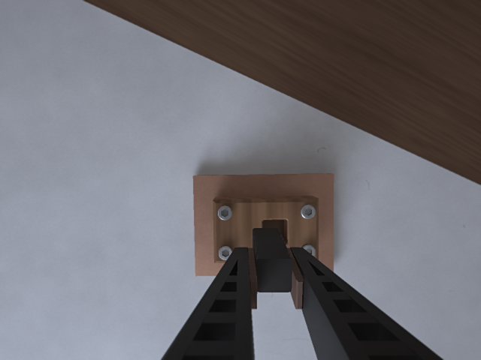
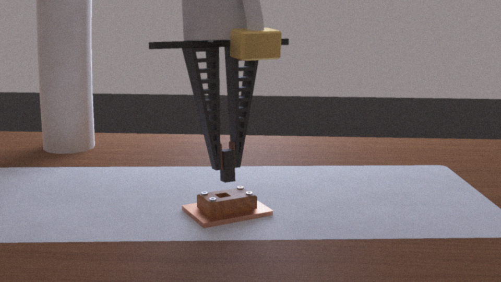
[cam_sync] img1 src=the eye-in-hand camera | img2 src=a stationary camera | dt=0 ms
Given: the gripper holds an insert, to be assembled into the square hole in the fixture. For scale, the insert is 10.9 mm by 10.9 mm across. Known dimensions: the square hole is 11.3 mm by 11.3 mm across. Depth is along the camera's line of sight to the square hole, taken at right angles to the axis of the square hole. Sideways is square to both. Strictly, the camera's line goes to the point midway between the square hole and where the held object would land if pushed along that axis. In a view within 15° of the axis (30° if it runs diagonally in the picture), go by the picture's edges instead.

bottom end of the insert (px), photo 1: (265, 241)
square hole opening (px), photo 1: (275, 232)
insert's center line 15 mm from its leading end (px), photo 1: (269, 256)
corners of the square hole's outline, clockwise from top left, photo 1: (262, 219), (287, 219), (287, 244), (262, 244)
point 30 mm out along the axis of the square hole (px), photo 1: (286, 253)
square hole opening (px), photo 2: (222, 195)
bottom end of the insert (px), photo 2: (227, 180)
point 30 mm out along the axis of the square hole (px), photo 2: (222, 163)
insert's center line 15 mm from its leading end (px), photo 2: (227, 164)
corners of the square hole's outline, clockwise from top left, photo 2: (214, 194), (225, 192), (231, 196), (219, 197)
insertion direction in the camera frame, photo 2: [-0.01, 0.97, 0.25]
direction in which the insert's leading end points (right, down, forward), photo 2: [0.03, 0.99, 0.16]
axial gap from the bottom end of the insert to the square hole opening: 13 mm
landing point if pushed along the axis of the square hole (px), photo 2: (227, 194)
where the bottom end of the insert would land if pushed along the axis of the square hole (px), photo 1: (263, 233)

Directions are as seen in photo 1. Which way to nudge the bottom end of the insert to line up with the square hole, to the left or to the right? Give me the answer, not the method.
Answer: right

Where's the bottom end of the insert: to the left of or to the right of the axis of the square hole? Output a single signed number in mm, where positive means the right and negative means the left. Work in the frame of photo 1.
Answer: -5

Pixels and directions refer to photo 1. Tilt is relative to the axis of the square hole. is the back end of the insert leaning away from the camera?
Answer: yes

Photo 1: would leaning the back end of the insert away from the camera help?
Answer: no

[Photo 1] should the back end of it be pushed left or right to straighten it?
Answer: right

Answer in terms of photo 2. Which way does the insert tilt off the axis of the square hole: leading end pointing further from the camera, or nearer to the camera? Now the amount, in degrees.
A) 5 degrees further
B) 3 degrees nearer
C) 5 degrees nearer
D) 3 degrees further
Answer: C

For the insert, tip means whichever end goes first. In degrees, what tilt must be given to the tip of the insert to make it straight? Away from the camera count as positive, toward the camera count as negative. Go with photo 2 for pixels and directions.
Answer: +5°
